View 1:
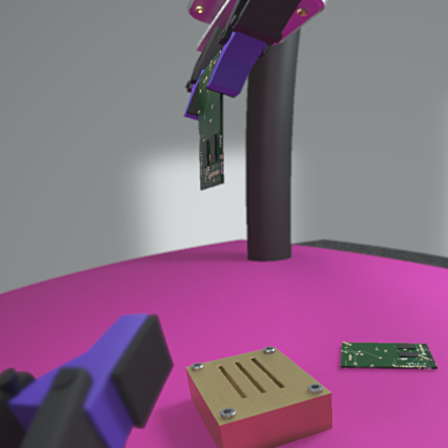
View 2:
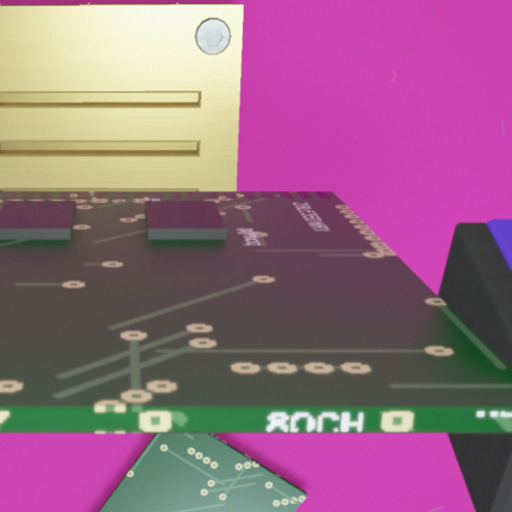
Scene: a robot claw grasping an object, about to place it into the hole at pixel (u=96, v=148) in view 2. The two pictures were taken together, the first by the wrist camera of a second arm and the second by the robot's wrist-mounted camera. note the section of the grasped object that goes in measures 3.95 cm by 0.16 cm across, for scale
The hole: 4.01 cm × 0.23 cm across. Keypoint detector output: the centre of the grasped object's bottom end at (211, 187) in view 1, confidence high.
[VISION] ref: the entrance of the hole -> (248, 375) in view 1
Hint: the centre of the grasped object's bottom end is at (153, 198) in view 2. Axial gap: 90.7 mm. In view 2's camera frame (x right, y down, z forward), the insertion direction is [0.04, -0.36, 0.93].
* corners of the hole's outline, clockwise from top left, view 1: (234, 361), (238, 360), (266, 391), (261, 392)
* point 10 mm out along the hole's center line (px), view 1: (246, 356)
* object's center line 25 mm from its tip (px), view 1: (209, 134)
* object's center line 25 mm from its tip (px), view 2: (163, 256)
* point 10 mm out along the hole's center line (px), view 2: (93, 156)
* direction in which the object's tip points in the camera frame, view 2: [0.00, -0.37, 0.93]
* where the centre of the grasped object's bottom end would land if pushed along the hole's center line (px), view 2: (156, 105)
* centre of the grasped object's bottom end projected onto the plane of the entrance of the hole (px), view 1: (225, 370)

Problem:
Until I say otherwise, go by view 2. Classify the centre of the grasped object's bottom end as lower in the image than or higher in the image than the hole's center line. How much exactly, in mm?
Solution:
8.4 mm higher

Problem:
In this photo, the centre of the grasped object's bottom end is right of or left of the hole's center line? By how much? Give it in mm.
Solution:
11.9 mm right

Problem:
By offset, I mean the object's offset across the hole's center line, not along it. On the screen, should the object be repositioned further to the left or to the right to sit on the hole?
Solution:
It should be repositioned further to the left.

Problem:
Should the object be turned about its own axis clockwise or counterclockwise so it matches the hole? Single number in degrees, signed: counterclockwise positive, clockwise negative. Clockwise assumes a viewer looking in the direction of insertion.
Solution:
0

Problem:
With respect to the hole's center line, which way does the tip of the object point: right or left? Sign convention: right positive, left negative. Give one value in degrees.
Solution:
-2

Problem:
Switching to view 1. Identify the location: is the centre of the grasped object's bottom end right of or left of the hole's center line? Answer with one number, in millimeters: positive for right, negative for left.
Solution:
-11.3

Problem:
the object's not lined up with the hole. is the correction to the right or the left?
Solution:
to the right

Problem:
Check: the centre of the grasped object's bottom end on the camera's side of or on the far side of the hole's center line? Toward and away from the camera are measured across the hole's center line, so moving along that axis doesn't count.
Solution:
far side

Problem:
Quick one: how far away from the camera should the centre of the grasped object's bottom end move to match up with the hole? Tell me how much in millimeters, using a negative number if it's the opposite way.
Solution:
-9.1
